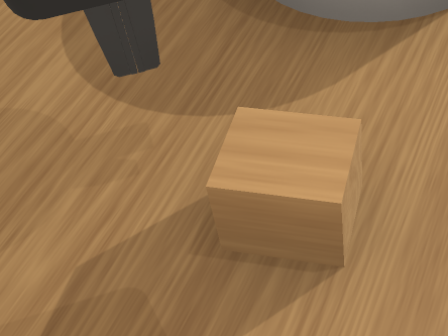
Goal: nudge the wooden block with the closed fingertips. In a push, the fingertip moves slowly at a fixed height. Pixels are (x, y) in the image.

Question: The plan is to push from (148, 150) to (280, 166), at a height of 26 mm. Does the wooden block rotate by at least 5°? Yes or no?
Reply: No

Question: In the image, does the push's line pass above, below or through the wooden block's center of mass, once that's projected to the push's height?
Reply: Through it

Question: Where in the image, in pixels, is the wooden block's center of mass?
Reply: (290, 185)

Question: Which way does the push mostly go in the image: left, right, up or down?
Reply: right
